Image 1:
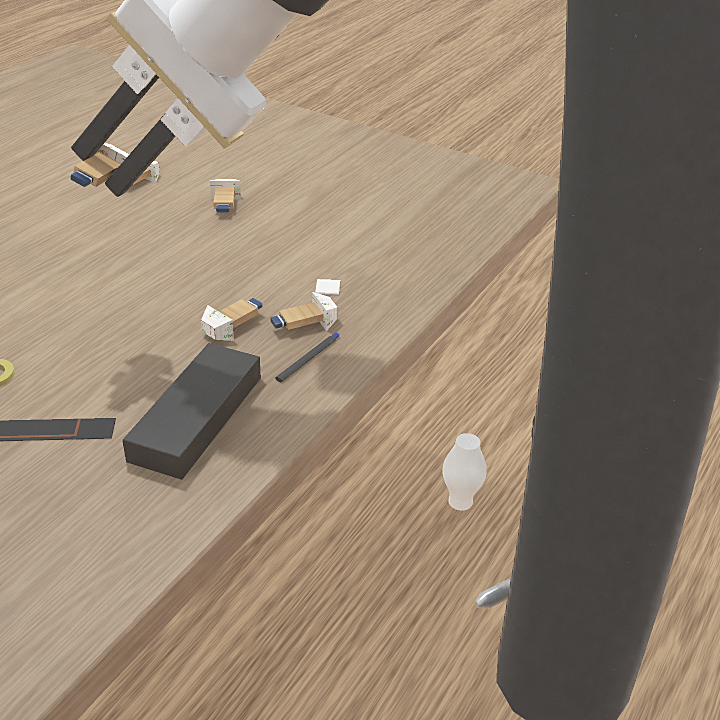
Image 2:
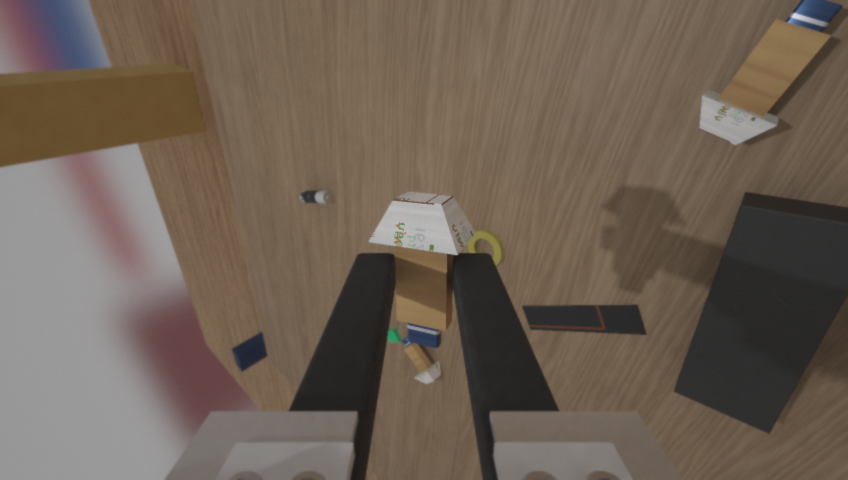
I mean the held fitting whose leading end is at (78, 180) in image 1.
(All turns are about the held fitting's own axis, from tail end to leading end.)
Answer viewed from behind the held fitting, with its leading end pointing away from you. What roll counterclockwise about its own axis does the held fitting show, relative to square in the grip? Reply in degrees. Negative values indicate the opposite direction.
-22.2

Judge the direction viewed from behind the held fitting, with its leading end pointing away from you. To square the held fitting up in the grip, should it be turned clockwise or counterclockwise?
Counterclockwise

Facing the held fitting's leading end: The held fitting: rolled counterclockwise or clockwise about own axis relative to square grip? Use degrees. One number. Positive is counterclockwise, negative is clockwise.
22.2
